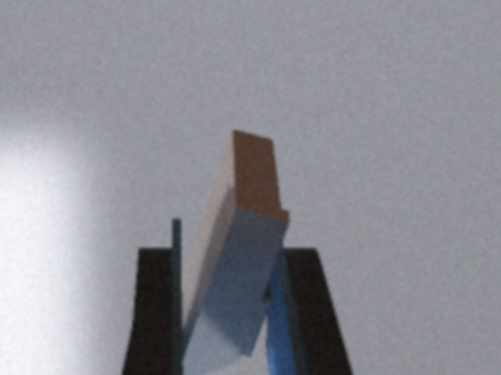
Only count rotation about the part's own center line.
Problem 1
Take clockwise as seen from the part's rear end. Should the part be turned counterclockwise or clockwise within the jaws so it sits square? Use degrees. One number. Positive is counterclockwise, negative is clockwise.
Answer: 16
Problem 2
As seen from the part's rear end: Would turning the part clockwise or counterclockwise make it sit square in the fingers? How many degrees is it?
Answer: counterclockwise, 16°
